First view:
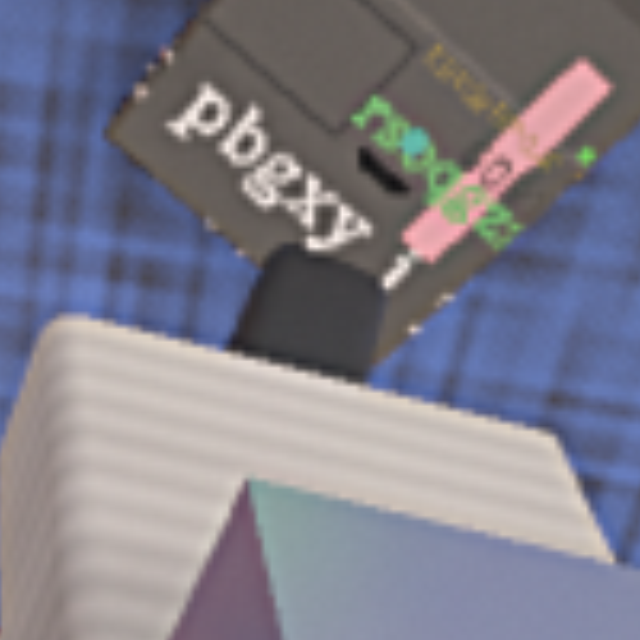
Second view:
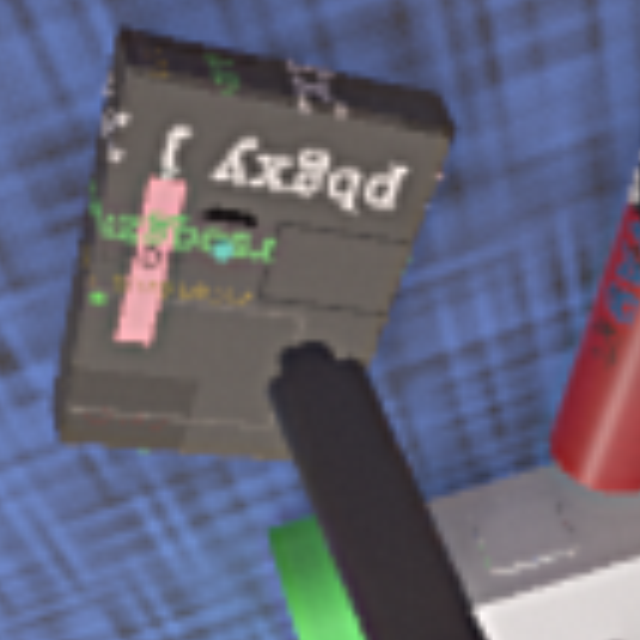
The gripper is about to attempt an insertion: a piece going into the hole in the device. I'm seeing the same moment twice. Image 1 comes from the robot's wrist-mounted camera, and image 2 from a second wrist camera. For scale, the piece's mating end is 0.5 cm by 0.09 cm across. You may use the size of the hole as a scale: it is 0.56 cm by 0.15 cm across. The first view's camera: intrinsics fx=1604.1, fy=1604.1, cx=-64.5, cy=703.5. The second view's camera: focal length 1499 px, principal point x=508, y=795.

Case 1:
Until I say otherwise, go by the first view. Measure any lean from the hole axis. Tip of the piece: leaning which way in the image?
Right

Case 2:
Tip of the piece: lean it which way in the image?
Left

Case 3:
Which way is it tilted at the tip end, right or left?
right

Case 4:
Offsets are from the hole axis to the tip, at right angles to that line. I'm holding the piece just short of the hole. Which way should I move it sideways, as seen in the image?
Right.

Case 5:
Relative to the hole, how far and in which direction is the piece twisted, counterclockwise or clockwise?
It's twisted 20° counterclockwise.
